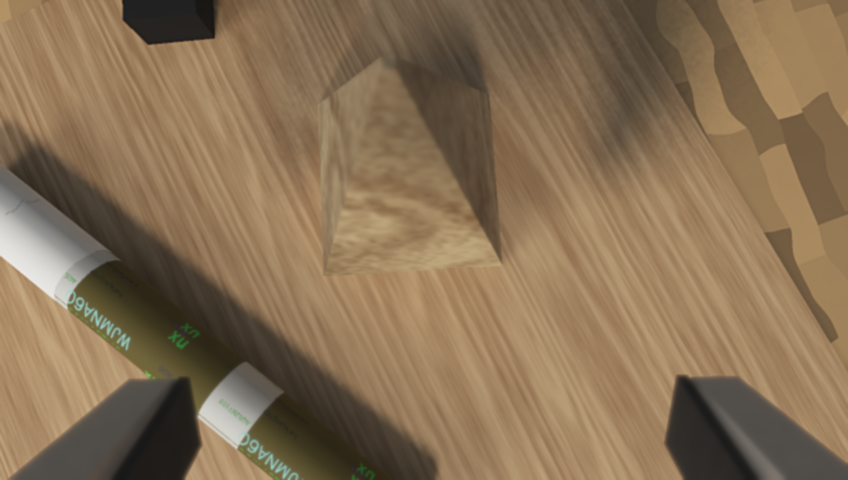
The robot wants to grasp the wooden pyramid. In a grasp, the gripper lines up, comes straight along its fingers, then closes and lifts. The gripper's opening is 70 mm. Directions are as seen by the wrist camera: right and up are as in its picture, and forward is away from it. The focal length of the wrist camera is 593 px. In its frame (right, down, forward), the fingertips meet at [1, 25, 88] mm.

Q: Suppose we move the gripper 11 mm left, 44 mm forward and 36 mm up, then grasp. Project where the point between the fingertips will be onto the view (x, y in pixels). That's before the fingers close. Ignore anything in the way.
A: [378, 191]

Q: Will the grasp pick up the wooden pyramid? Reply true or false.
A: true

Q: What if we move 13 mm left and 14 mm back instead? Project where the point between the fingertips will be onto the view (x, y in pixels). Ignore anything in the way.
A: [328, 443]
